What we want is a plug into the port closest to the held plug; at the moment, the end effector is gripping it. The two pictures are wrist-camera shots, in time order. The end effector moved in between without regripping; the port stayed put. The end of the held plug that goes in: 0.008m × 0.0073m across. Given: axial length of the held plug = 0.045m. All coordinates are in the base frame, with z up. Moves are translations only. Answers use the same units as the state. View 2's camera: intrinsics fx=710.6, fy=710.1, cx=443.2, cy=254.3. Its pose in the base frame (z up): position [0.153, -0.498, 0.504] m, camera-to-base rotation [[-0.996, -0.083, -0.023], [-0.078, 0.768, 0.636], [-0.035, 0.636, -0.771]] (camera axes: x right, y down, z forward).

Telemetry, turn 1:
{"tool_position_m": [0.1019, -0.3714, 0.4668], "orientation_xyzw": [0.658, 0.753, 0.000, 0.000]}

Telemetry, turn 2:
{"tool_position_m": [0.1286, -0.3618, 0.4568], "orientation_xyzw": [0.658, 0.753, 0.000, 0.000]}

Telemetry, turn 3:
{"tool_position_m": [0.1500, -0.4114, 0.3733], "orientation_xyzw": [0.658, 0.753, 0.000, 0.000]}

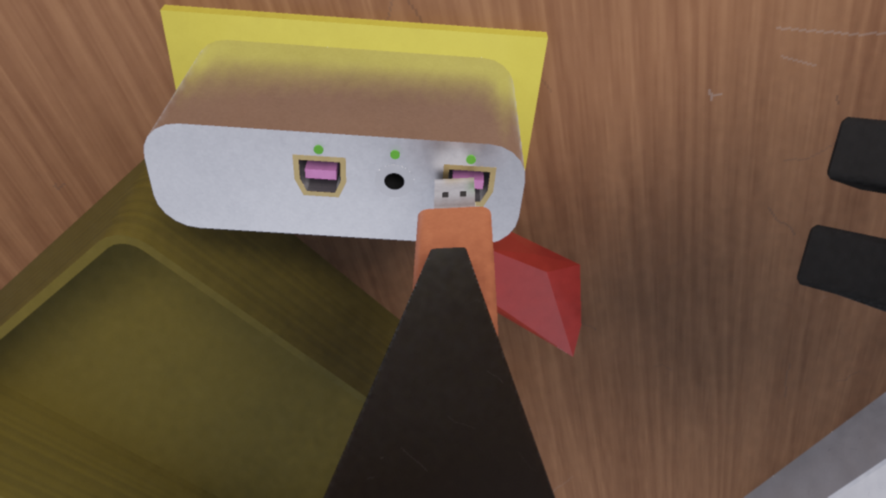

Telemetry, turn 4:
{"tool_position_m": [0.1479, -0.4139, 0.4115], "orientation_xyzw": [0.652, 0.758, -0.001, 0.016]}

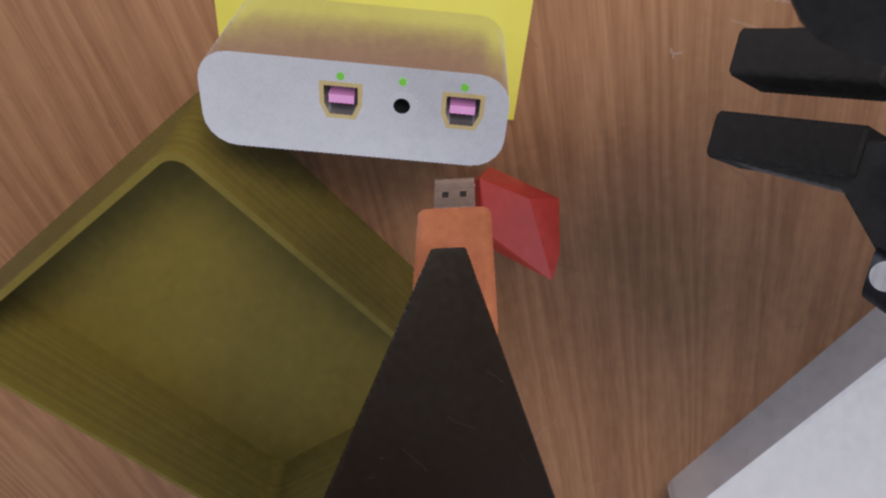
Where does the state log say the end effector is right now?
[0.1479, -0.4139, 0.4115]
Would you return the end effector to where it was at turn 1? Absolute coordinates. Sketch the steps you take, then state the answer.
Now at [0.1479, -0.4139, 0.4115]
Move by [-0.0460, 0.0425, 0.0553]
x: 0.1479 - 0.0460 = 0.1019
y: -0.4139 + 0.0425 = -0.3714
z: 0.4115 + 0.0553 = 0.4668
Answer: [0.1019, -0.3714, 0.4668]
